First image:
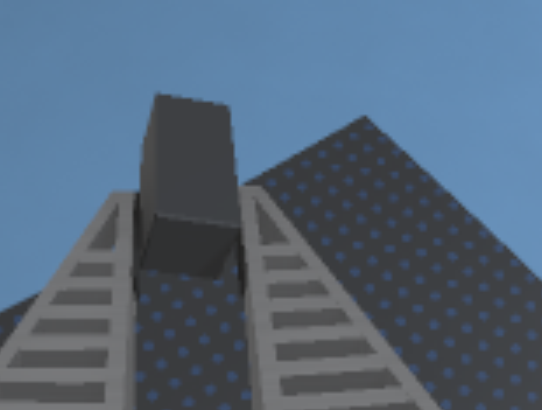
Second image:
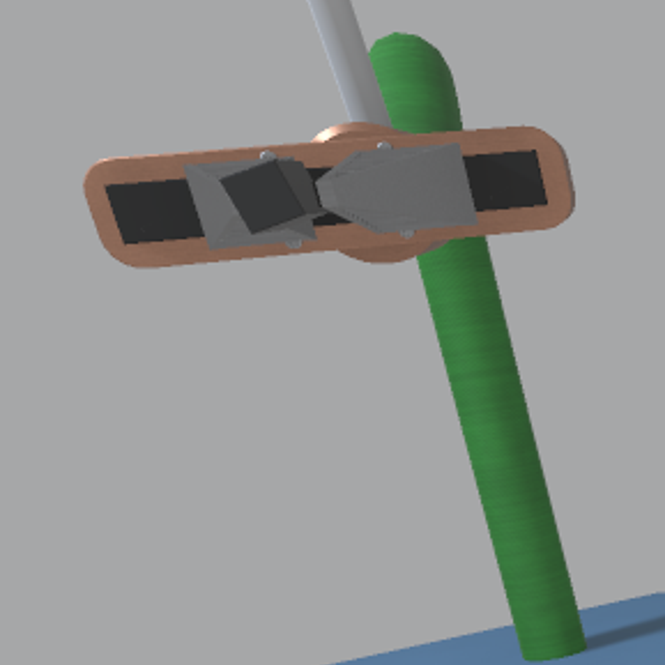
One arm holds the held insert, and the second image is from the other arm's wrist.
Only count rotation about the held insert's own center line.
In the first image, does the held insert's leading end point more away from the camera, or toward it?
away
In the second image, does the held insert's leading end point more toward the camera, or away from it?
toward
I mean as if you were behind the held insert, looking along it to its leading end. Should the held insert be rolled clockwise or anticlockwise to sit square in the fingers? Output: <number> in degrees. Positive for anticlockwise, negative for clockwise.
15
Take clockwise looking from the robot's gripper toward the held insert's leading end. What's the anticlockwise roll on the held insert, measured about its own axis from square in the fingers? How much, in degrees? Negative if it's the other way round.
-15
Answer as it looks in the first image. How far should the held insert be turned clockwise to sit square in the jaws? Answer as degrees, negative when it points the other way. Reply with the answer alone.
-15
